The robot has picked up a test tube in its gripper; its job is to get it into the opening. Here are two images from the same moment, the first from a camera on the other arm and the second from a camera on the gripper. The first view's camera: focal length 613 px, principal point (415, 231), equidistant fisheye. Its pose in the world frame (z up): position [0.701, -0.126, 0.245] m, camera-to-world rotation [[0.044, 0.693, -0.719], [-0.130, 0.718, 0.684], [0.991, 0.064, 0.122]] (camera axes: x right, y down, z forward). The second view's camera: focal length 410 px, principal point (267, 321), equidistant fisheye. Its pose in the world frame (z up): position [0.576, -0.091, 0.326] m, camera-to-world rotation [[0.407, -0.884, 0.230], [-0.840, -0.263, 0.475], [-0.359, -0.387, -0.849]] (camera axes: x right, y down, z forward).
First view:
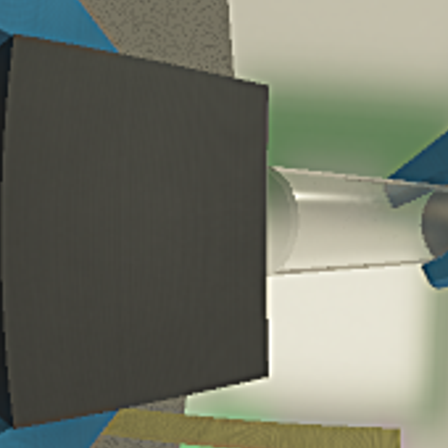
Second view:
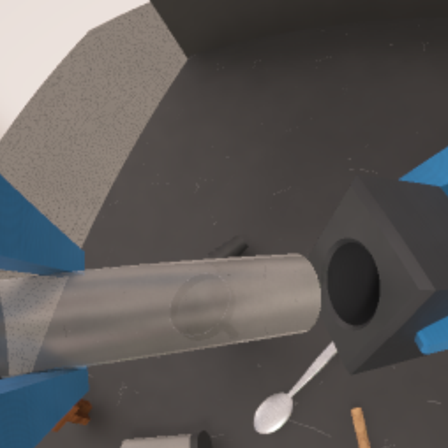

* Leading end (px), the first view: (256, 221)
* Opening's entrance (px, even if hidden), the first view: (186, 225)
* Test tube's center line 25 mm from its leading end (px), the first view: (338, 222)
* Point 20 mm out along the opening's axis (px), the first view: (268, 226)
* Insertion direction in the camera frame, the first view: [-0.56, 0.00, -0.83]
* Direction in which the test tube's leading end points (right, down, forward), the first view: [-0.56, 0.00, -0.83]
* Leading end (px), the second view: (300, 293)
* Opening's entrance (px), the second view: (348, 284)
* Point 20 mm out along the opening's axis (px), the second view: (291, 289)
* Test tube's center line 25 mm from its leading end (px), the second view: (216, 302)
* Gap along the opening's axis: 17 mm
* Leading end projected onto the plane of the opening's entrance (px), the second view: (348, 288)
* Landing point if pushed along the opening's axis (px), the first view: (185, 220)
